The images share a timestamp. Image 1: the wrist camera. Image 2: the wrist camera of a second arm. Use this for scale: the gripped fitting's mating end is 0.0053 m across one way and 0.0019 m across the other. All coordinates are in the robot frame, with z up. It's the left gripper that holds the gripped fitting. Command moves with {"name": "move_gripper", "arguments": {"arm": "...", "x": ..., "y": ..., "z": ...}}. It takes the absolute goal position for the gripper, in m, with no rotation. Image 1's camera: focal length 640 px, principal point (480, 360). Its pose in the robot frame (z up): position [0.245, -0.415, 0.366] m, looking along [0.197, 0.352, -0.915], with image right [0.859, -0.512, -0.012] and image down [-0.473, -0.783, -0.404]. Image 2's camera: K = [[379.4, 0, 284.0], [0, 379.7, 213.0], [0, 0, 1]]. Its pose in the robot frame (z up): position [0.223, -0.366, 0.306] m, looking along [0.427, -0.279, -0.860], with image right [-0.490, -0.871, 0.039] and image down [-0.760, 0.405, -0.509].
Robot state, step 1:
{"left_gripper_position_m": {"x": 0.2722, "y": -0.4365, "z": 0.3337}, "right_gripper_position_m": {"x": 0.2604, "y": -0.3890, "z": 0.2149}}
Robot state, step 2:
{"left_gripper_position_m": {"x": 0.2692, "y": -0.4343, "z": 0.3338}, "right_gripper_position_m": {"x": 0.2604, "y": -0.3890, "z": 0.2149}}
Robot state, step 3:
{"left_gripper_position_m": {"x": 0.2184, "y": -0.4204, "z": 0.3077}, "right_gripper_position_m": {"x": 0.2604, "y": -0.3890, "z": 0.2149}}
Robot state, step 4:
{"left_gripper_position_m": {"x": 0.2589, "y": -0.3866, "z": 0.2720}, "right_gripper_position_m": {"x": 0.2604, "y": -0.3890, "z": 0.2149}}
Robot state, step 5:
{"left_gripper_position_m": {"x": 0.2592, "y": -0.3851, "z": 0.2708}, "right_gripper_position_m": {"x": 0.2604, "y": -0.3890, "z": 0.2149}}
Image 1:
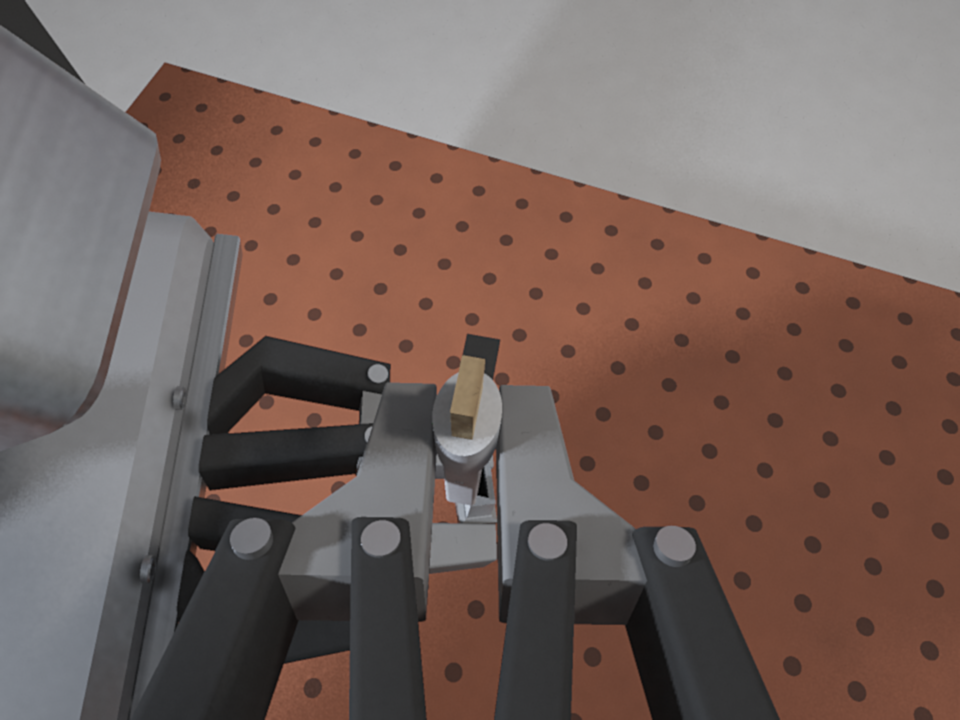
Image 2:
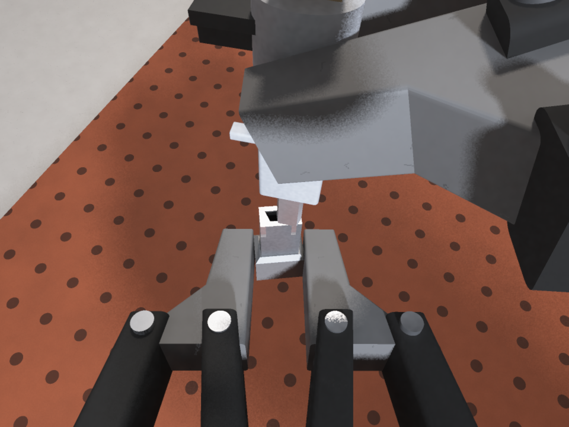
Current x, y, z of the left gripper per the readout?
{"x": 0.2592, "y": -0.3851, "z": 0.2708}
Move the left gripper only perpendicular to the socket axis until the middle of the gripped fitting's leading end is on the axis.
{"name": "move_gripper", "arguments": {"arm": "left", "x": 0.2628, "y": -0.3853, "z": 0.2705}}
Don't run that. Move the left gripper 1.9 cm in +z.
{"name": "move_gripper", "arguments": {"arm": "left", "x": 0.2592, "y": -0.3851, "z": 0.2898}}
